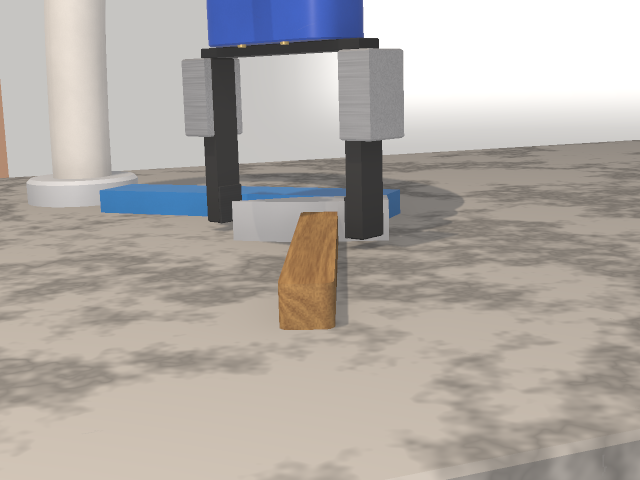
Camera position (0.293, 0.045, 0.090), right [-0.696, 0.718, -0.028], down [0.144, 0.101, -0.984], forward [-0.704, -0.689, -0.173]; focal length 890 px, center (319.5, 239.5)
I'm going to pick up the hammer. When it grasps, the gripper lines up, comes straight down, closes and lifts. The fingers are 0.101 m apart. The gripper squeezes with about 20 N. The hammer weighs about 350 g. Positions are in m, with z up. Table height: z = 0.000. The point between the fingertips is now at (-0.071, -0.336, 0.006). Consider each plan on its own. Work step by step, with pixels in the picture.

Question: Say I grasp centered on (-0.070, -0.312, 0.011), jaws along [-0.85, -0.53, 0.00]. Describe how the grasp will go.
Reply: Open fingertips: (296, 238) and (334, 210)
Their height above the table: 0.011 m
Way in: a finger hits the hammer at (295, 230).
Answer: A finger hits the hammer on the way in.

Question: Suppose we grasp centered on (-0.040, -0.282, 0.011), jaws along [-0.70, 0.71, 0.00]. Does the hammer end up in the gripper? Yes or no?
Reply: Open fingertips: (223, 238) and (413, 232)
Their height above the table: 0.011 m
Way in: clear.
The fingers overlap it by 0.007 m from their tips.
Width at the pads: 0.021 m
Once gripped, the pads press on it head-on.
Weight: about 350 g
Center of mass: (324, 222), 0.040 m horizontally from the middle of where it's gripped
The pads can hold that.
Answer: Yes

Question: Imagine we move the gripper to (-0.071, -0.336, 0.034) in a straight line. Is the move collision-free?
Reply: Path of the gripper's tip: (290, 228) to (288, 181)
Height above the table: 0.006 m to 0.034 m
Nothing is in the way.
Answer: Yes

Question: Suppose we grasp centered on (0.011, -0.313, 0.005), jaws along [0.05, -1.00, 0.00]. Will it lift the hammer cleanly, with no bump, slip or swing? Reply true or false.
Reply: Open fingertips: (146, 245) and (278, 265)
Their height above the table: 0.005 m
Way in: a finger hits the hammer at (307, 240).
Answer: false

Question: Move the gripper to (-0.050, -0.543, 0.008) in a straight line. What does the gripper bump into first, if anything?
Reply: Path of the gripper's tip: (290, 228) to (75, 202)
Height above the table: 0.006 m to 0.008 m
After 0.006 m, a finger hits the hammer at (336, 215).
Answer: The hammer
